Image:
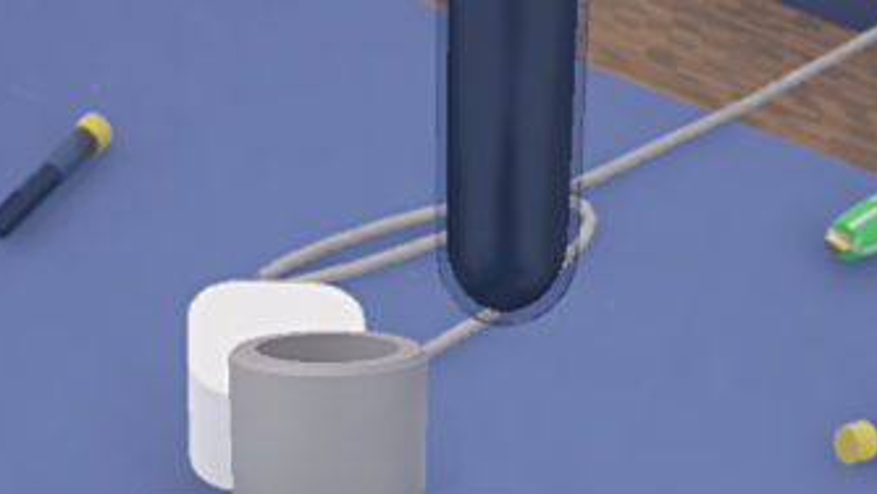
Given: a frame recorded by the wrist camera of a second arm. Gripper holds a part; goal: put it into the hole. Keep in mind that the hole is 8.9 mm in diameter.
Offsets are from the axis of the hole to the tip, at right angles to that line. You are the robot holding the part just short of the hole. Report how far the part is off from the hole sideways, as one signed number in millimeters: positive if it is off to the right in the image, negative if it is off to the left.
+10 mm
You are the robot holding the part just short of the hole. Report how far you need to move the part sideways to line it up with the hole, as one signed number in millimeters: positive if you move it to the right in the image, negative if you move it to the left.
-10 mm
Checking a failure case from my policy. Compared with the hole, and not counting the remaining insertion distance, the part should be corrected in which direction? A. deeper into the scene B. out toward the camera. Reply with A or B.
A
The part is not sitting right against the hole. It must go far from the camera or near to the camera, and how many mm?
Far from the camera, by 4 mm.
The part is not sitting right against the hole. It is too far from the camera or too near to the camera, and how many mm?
Too near to the camera, by 4 mm.
